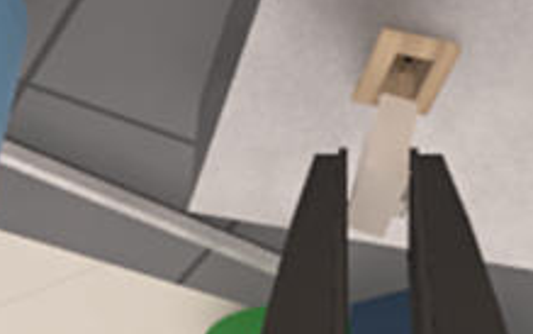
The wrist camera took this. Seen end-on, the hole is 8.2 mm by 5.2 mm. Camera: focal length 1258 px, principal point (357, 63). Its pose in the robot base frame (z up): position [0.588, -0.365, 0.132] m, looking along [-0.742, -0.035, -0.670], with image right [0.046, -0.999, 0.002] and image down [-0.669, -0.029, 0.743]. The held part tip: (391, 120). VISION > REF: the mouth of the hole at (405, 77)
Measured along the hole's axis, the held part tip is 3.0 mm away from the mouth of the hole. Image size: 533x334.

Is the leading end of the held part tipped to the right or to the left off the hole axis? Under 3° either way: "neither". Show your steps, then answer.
Leading end at (391, 120)
10 mm back along its center line: (382, 163)
If it were straight, that would be at (392, 181)
The difference has a component of 9.8 px to the left
At about 7.89 px/mm, that's 9.8 / 7.89 = 1.2 mm
Its back end leans asin(1.2 / 10) = 7° that way, so its leading end points to the right
So: Right

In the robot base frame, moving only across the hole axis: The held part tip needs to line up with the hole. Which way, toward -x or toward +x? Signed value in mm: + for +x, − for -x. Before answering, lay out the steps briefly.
Move to the right ≈ 2.1 mm, along [0.09, -1.00, 0.00]
Move away from the viewer ≈ -5.1 mm, along [-1.00, -0.09, 0.00]
x: 2.1 × 0.09 + -5.1 × -1.0 = 5.3 mm
So: 5.3

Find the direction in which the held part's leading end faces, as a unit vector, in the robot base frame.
[-0.29, -0.15, -0.95]

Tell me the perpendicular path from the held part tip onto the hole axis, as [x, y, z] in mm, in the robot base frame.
[5.3, -1.6, 0.0]

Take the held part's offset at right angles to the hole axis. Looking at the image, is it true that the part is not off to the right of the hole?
Yes

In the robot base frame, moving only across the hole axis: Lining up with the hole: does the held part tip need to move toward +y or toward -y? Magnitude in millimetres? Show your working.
Move to the right ≈ 2.1 mm, along [0.09, -1.00, 0.00]
Move away from the viewer ≈ -5.1 mm, along [-1.00, -0.09, 0.00]
y: 2.1 × -1.0 + -5.1 × -0.09 = -1.6 mm
So: 1.6 mm -y

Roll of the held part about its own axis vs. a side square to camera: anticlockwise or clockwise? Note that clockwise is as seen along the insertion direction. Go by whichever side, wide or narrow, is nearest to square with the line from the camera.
Clockwise

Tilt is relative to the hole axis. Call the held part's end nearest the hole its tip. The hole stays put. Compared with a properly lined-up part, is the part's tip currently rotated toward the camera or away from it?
The tip is rotated 18° away from the camera.

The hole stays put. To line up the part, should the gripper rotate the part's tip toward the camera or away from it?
Rotate the tip 18° toward the camera.

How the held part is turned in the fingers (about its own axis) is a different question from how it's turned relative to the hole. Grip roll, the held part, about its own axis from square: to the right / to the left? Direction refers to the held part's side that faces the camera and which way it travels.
Right

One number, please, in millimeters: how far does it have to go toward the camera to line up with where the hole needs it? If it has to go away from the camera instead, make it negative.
+5.1 mm

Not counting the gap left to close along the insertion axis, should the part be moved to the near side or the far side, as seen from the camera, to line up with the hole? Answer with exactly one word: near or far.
near
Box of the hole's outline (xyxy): [377, 53, 434, 100]
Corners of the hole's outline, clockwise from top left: (396, 53), (434, 61), (414, 100), (377, 93)
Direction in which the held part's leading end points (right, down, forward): [0.14, -0.50, 0.85]
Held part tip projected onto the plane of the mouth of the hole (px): (390, 103)
